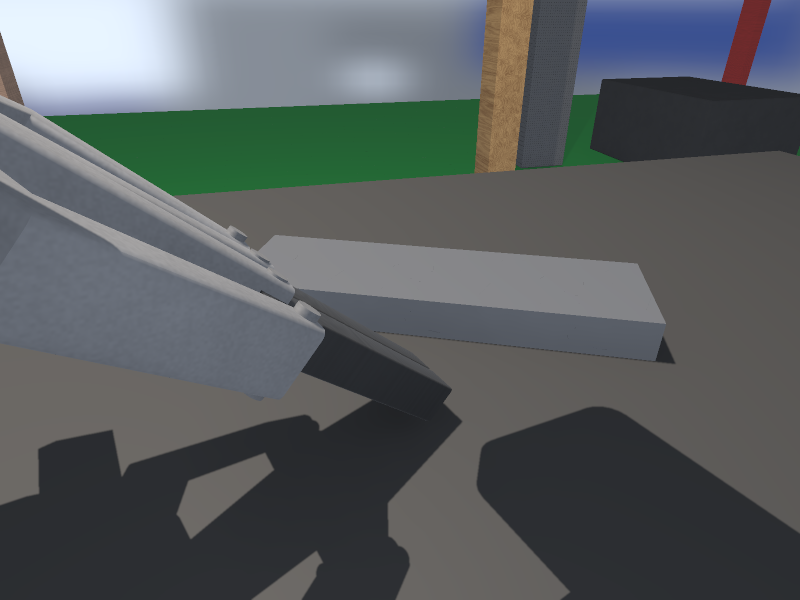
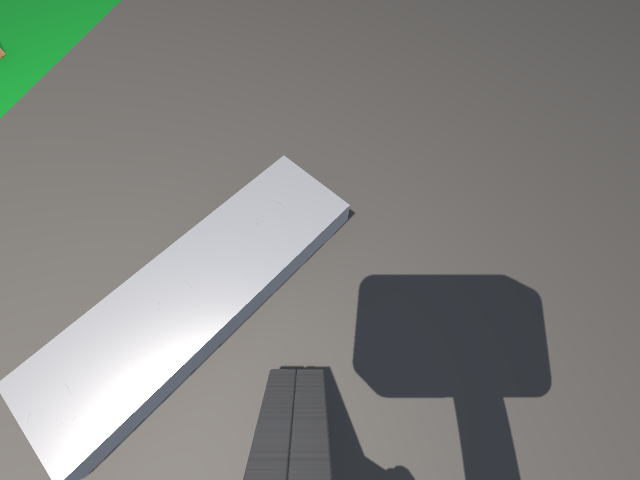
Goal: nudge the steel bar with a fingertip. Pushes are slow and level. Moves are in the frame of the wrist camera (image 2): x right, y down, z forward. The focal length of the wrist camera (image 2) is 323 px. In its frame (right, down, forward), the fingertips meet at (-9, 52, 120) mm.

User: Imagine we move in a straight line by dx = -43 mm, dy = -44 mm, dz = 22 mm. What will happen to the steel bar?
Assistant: It slides, and turns counterclockwise by about 20° (seen from above).

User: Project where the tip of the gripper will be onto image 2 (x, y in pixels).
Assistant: (203, 258)

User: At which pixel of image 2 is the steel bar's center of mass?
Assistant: (201, 288)

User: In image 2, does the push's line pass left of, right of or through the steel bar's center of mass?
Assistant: Right of it
